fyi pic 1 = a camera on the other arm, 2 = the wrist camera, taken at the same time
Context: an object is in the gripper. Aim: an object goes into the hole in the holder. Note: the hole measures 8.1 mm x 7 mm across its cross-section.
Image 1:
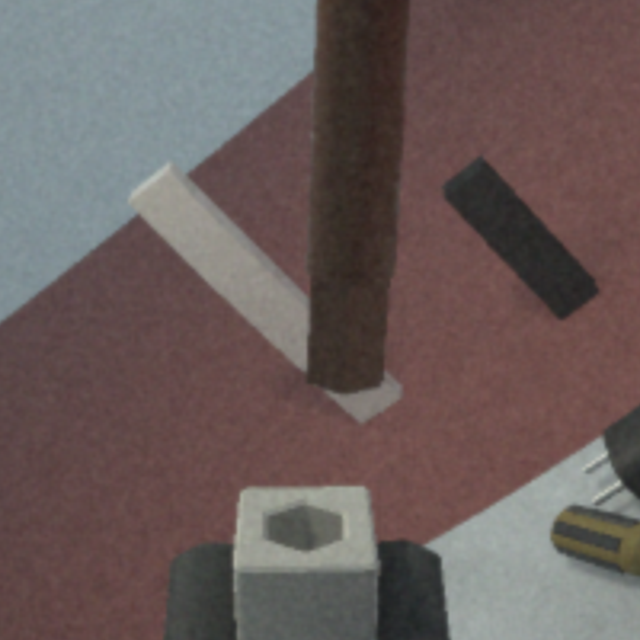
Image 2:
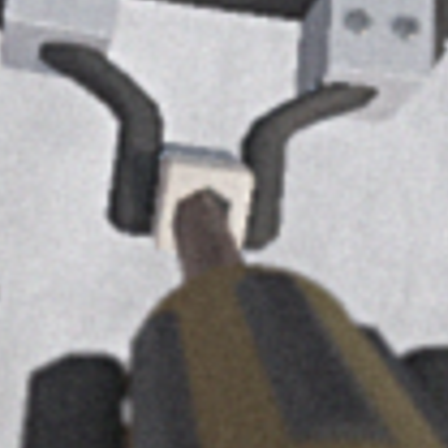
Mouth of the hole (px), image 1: (305, 524)
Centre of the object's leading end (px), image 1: (344, 379)
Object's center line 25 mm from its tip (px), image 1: (359, 88)
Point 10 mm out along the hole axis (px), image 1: (304, 435)
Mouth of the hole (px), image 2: (204, 211)
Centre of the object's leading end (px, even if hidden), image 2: (196, 216)
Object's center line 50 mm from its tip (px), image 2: (226, 310)
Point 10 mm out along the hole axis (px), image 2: (212, 225)
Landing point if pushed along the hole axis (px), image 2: (183, 194)
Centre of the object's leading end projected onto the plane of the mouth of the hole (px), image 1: (343, 537)

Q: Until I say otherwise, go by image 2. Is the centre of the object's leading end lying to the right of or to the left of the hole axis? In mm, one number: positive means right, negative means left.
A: -3.0

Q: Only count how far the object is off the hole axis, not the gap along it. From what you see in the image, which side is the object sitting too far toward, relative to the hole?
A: The left

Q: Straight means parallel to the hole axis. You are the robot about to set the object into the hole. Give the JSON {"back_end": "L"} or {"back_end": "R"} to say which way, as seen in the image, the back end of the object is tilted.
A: {"back_end": "L"}

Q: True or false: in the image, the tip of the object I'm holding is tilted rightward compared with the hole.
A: True

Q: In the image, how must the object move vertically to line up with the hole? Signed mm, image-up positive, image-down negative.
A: -2.7 mm
